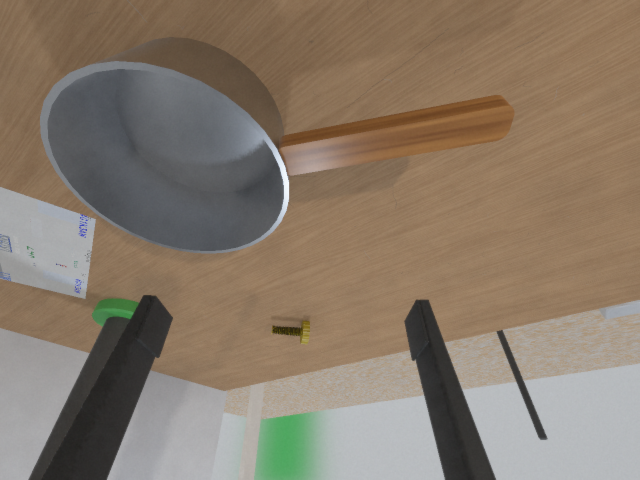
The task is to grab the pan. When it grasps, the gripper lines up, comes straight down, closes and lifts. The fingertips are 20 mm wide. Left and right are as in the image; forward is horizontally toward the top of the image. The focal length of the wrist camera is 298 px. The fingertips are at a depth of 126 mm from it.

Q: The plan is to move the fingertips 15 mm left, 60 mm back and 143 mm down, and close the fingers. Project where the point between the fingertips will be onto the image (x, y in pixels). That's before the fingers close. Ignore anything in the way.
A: [288, 193]

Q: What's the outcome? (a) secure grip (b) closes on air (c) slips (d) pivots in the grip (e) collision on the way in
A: d
